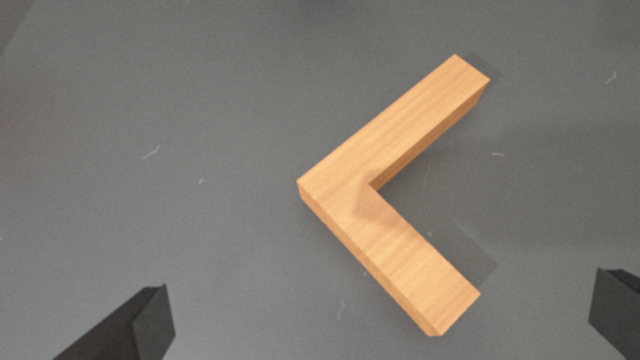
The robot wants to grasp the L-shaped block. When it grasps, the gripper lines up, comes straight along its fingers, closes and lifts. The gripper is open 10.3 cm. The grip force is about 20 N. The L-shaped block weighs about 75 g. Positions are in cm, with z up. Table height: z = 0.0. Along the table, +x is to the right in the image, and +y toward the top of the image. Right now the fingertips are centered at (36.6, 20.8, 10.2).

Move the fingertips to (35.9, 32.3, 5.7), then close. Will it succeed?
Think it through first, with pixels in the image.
Open fingertips: (235, 69) and (447, 57)
Their height above the table: 5.7 cm
Way in: clear.
Between the pads: nothing. They close 4.1 cm to the side of it.
Answer: No.
